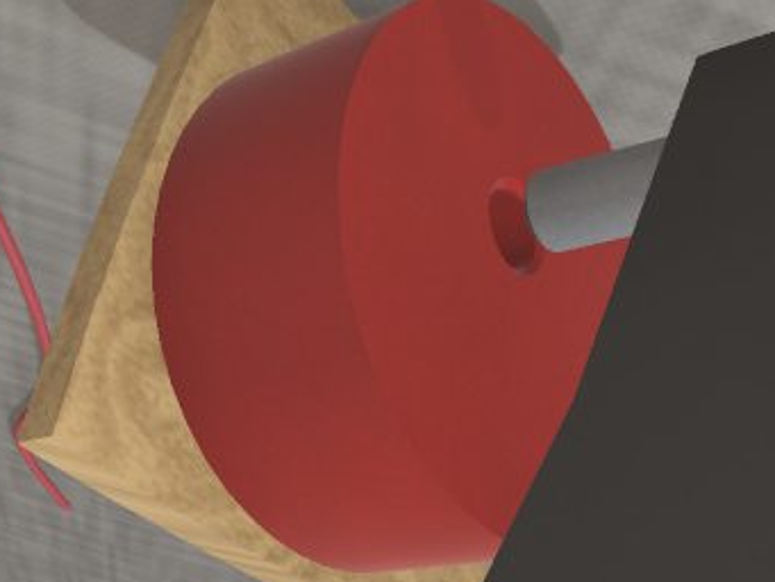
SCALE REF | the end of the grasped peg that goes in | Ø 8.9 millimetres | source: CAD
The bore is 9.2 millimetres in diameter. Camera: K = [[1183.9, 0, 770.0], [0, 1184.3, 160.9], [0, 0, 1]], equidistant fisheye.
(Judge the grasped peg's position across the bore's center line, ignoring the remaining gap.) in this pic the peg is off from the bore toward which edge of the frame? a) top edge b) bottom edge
a
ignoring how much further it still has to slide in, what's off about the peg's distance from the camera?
it's too far
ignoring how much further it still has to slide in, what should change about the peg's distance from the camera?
make it closer
